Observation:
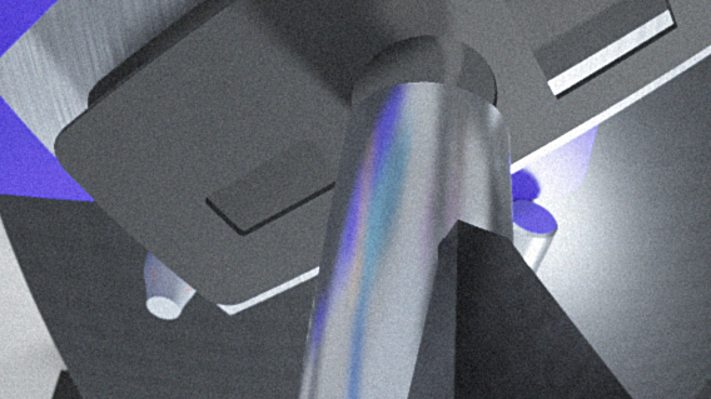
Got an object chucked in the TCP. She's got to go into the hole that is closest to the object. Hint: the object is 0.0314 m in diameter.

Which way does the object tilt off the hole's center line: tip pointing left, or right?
Right
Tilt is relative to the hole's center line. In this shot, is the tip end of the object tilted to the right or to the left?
It's tilted to the right.
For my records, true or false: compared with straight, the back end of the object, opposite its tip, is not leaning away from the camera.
False
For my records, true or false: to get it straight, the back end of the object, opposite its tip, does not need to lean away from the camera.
True
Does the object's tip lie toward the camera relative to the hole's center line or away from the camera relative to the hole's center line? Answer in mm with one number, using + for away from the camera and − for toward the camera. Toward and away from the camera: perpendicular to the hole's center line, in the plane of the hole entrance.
-0.8
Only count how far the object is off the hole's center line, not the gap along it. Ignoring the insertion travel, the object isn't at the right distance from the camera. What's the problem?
It's too close to the camera.
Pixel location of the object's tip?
(428, 132)
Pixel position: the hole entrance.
(425, 103)
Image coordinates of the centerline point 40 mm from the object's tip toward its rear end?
(412, 329)
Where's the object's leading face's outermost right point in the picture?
(499, 127)
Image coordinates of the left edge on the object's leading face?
(360, 136)
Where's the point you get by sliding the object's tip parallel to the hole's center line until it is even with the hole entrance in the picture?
(420, 101)
